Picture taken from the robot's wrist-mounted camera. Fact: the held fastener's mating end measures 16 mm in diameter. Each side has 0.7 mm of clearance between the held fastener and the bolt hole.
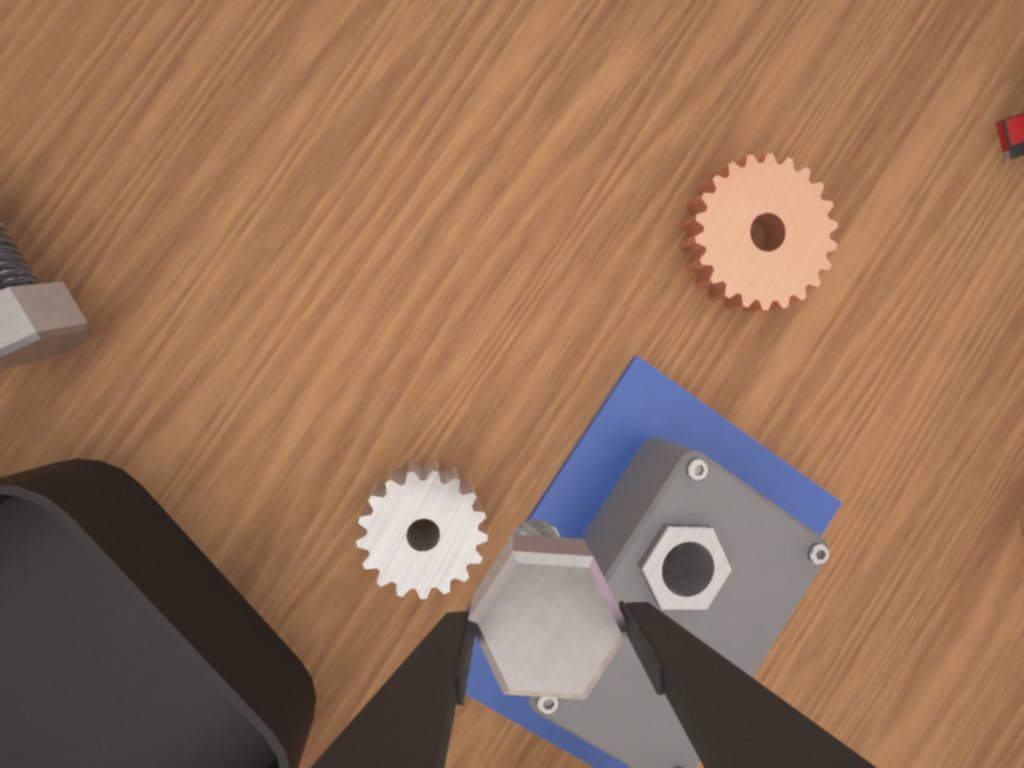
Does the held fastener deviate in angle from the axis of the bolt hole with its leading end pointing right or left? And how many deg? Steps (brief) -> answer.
Leading end at (535, 547)
50 mm back along its center line: (546, 610)
If it were straight, that would be at (585, 632)
The difference has a component of 38.7 px left
At about 5.11 px/mm, that's 38.7 / 5.11 = 7.6 mm
Its back end leans asin(7.6 / 50) = 9° that way, so its leading end points right
=> 9° right
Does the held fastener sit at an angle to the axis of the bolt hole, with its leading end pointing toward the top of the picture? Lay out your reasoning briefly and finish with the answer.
Leading end at (535, 547)
50 mm back along its center line: (546, 610)
If it were straight, that would be at (585, 632)
The difference has a component of 23.8 px toward the top of the picture
At about 5.13 px/mm, that's 23.8 / 5.13 = 4.6 mm
Its back end leans asin(4.6 / 50) = 5° that way, so its leading end points toward the bottom of the picture
=> no
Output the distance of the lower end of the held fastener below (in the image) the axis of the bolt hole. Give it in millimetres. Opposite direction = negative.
-12.3
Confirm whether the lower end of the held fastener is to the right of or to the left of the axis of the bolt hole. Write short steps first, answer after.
Leading end at (535, 547), bolt hole at (688, 569)
Gap along the axis ≈ 8.4 mm
Pushed straight in, it lands at (529, 537)
Its miss has a component of 158.8 px left
Scale that way ≈ 3.19 px/mm
Offset = 158.8 / 3.19 = 49.8 mm
=> left
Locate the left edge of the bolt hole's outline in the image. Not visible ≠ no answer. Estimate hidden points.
(661, 570)
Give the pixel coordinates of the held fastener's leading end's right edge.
(561, 546)
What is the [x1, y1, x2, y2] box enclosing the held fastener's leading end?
[509, 521, 561, 573]
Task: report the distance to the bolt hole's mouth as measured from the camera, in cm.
19.1 cm
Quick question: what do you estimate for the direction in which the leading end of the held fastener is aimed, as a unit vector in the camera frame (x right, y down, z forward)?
[0.00, 0.05, 1.00]
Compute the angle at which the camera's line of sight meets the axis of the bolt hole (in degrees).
33
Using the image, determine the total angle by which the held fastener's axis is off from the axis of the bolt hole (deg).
10
